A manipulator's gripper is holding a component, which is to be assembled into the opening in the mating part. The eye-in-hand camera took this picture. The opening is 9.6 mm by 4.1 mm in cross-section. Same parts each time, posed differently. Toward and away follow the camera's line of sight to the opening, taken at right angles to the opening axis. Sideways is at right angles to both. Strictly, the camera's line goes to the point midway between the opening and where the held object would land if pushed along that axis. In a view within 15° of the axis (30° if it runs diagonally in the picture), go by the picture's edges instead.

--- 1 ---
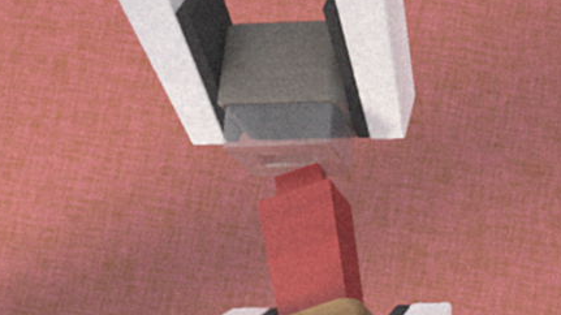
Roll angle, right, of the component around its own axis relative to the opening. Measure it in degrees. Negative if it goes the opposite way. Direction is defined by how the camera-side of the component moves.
-5.5
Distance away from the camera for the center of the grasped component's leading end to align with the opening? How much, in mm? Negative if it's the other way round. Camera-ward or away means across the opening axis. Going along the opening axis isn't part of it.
-0.1
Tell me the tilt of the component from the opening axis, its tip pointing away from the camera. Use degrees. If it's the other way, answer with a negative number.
14.9
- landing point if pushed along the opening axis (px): [301, 162]

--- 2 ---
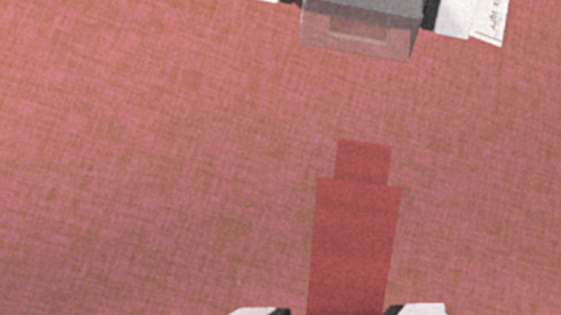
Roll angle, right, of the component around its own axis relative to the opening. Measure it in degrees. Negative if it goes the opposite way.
-6.1
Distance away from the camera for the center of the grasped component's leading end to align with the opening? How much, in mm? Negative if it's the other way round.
0.0
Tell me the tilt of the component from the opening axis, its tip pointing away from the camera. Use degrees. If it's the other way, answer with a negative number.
-22.9
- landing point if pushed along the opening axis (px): [371, 33]

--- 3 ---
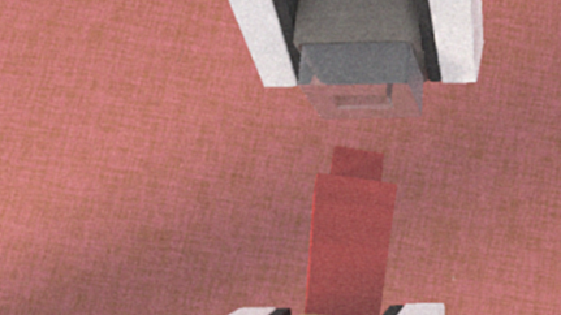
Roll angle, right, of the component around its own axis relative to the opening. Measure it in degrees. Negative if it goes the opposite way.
21.7
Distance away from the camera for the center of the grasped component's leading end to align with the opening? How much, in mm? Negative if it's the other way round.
1.6
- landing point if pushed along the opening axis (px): [362, 97]

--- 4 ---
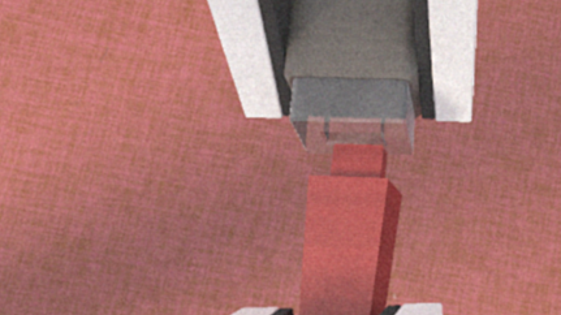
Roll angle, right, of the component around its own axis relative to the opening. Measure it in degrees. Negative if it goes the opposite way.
-6.5
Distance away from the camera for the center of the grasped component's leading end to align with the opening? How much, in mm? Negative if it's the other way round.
2.9
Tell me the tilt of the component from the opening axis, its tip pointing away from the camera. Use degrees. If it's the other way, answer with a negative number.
-6.8
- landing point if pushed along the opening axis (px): [362, 132]

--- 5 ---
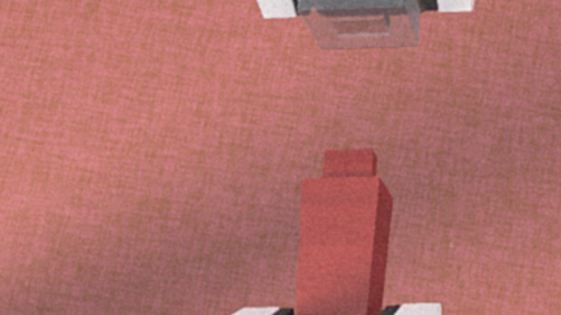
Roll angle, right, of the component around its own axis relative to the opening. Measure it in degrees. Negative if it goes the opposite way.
0.0
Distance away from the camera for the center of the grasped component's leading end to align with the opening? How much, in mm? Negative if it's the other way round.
0.0
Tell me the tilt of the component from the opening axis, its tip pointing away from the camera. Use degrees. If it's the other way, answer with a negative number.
0.0
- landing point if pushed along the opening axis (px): [360, 29]

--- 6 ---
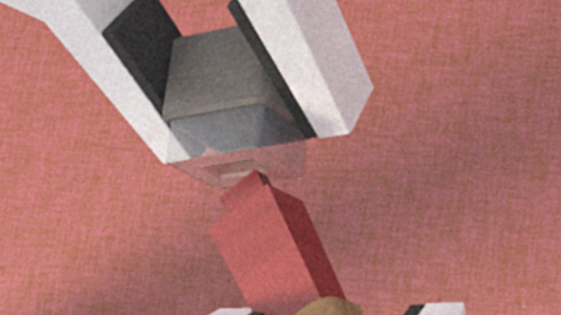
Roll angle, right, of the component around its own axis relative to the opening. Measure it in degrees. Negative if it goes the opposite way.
-2.1
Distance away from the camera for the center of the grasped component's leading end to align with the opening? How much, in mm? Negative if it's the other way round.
-1.2
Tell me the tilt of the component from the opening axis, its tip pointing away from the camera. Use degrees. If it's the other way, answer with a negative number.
18.6
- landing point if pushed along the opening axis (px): [243, 173]

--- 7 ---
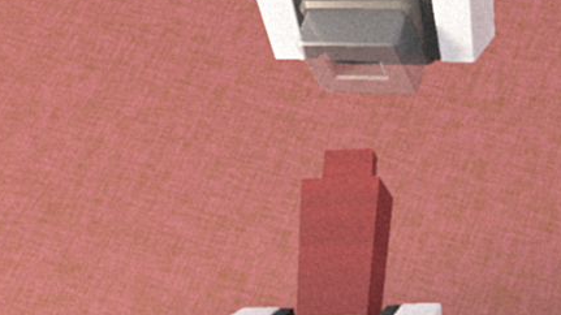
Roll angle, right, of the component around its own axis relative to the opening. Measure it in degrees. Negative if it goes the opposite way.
6.6
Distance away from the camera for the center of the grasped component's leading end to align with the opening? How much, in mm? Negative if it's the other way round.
-0.9
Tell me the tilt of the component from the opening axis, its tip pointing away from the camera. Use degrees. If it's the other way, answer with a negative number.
-5.4
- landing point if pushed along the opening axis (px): [374, 79]
